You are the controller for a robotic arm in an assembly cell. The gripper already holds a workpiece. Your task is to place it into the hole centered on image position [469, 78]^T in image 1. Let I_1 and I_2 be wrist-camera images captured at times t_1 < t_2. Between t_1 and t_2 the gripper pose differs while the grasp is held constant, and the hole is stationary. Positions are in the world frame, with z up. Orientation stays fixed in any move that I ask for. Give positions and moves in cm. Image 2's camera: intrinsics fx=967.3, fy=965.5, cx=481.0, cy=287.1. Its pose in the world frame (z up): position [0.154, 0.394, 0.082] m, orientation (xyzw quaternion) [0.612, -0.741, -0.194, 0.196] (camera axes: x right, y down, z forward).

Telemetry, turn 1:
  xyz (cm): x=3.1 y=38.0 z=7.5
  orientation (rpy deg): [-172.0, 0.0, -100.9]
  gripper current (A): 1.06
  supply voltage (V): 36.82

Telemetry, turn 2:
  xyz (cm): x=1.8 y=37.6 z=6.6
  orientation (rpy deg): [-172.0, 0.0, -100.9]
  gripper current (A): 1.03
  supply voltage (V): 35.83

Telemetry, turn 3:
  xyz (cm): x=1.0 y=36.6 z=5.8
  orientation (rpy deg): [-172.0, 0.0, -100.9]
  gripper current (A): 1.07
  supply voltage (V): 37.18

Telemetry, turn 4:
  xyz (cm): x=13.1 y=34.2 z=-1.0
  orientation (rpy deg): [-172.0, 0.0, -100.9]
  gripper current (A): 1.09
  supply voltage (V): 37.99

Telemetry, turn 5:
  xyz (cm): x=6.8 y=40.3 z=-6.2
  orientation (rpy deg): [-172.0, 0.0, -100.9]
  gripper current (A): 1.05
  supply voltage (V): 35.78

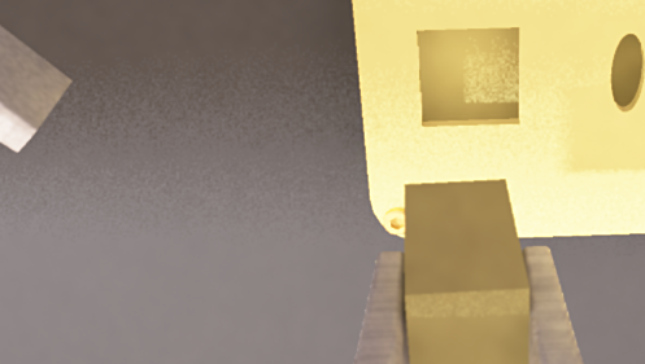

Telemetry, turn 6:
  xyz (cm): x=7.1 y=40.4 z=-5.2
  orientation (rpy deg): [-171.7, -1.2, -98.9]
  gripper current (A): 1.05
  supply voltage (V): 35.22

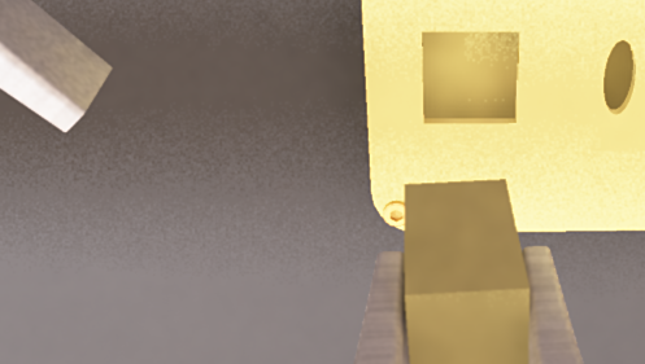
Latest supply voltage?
35.22 V
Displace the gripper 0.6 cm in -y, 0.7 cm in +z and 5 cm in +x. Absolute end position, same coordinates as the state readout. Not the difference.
x=12.1 y=39.8 z=-4.5
